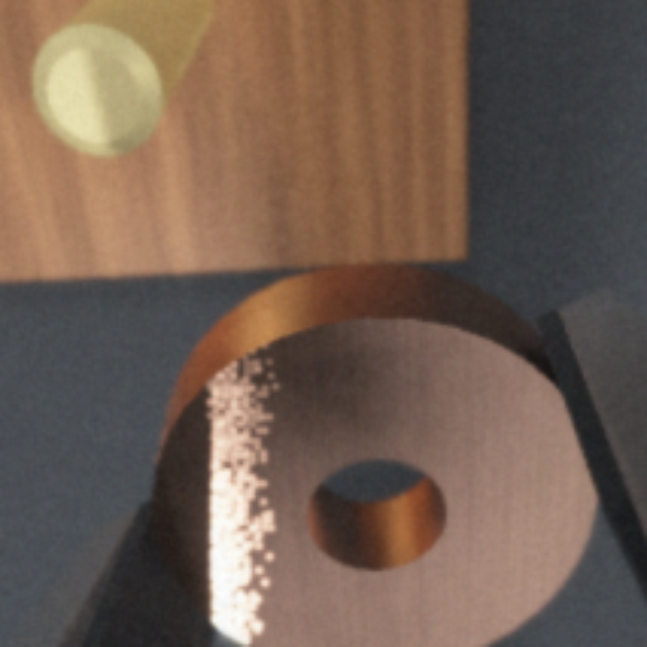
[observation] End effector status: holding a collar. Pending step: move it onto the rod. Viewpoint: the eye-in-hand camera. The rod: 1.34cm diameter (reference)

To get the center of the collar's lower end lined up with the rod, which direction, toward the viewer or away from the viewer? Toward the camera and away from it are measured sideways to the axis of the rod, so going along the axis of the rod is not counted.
Toward
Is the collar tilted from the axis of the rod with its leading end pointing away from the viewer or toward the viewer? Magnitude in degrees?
1.9° toward
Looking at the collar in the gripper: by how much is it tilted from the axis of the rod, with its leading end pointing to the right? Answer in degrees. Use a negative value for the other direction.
-1.3
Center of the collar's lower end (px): [372, 450]
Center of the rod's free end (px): [94, 96]
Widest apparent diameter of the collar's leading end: 408 px
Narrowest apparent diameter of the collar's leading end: 336 px
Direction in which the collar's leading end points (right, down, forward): [-0.07, -0.59, 0.81]
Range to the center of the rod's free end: 12.1 cm
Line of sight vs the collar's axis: 34.3°
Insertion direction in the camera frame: [-0.05, -0.56, 0.83]
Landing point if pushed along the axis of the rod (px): [367, 366]
